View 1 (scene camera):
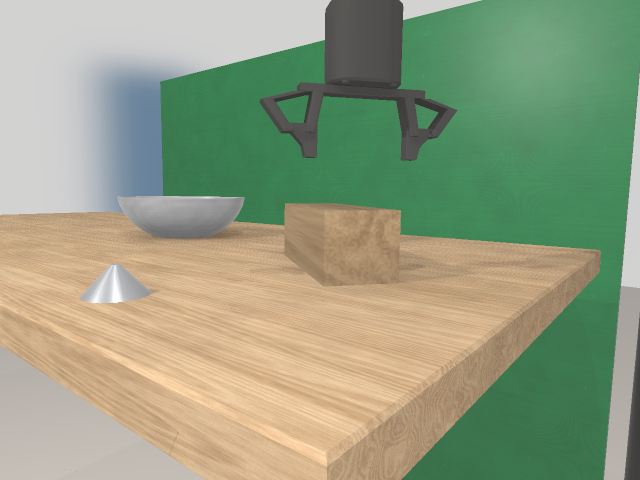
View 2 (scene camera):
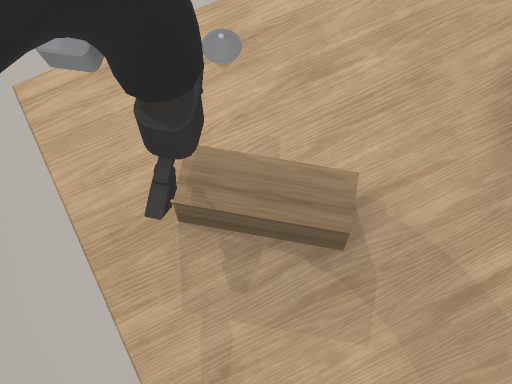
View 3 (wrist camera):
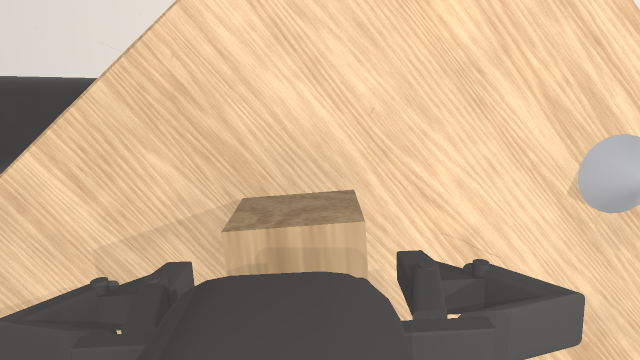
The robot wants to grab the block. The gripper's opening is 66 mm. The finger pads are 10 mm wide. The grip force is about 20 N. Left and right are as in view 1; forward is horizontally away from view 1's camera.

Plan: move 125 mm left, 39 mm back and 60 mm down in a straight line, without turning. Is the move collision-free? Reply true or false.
true
